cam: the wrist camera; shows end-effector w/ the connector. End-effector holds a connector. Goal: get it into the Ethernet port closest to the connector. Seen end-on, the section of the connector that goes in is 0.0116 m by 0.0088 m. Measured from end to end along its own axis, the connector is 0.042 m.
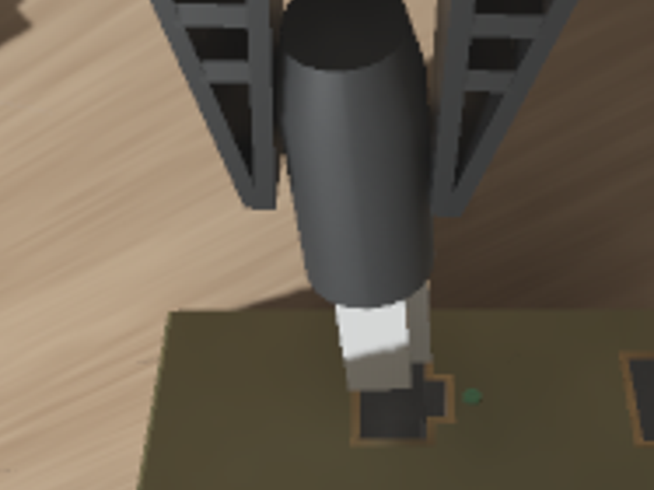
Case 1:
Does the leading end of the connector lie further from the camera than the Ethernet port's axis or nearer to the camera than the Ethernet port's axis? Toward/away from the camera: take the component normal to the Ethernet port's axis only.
further

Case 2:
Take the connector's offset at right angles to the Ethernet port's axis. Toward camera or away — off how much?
4.6 mm away from the camera.

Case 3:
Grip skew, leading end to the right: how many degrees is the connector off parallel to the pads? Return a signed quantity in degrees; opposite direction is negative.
6

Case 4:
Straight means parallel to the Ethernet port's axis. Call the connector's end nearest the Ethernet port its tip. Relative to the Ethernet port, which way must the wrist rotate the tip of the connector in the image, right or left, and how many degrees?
Left, 4 degrees

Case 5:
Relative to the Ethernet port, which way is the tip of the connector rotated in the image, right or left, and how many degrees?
Right, 4 degrees

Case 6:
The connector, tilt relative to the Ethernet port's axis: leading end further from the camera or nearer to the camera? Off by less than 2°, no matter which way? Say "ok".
further

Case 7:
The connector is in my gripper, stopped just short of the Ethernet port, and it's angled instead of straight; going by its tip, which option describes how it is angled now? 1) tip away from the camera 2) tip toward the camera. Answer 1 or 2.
1

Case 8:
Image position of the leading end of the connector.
(380, 347)

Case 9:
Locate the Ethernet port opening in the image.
(392, 398)

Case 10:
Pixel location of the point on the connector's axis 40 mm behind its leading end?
(346, 45)

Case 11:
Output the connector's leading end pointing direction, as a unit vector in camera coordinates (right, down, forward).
[0.09, 0.53, 0.84]

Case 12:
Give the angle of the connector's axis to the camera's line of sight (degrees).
37°

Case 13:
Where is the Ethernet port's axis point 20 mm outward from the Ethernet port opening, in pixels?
(393, 254)

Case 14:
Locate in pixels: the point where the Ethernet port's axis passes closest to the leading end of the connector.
(392, 377)

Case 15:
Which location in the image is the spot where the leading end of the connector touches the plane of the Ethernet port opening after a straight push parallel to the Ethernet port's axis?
(380, 368)

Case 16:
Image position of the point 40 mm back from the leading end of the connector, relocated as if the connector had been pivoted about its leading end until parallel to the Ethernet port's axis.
(378, 1)
